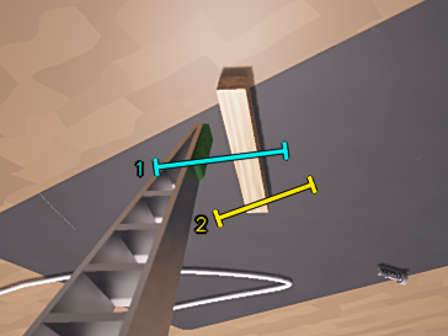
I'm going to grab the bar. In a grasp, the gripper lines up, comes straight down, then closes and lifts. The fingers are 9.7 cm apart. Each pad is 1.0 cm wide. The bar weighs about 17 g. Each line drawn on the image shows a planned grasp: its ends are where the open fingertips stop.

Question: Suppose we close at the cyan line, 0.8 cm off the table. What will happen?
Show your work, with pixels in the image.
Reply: Open fingertips: [156, 167] and [285, 150]
Way in: clear.
The fingers overlap it by 0.4 cm from their tips.
Width at the pads: 1.6 cm
Once gripped, the pads press on it head-on.
Weight: about 17 g
Center of mass: [247, 154], 0.1 cm horizontally from the middle of where it's gripped
The pads can hold that.
Answer: It's held firmly, and lifts cleanly.
